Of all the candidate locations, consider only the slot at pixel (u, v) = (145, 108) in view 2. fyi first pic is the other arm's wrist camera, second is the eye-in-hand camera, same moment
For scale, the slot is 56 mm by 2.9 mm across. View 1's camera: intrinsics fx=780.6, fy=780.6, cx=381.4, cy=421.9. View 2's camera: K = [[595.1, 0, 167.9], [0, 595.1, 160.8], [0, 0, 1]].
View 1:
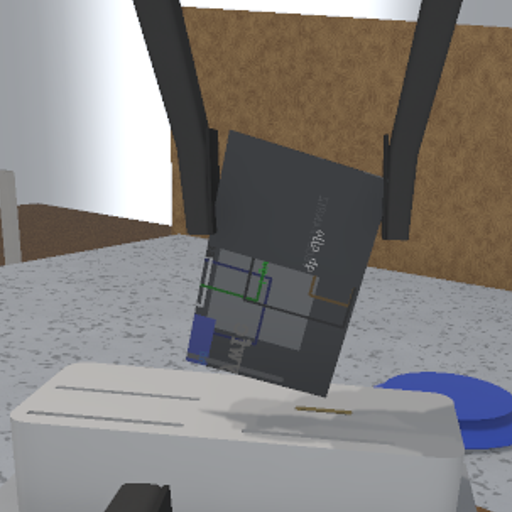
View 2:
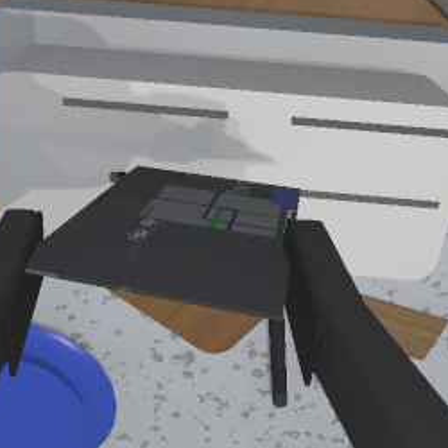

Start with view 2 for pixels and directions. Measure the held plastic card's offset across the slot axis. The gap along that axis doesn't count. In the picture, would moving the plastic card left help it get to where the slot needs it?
Yes
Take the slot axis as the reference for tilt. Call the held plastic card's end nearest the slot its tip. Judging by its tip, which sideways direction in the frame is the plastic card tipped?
Right
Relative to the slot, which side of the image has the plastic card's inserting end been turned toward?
Right
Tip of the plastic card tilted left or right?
Right
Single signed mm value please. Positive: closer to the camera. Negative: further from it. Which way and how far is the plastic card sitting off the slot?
-16
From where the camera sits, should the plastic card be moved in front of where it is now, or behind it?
in front
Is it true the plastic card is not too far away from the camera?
No
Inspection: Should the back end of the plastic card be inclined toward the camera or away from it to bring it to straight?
The back end should be inclined 10° away from the camera.
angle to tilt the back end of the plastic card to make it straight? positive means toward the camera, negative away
-10°
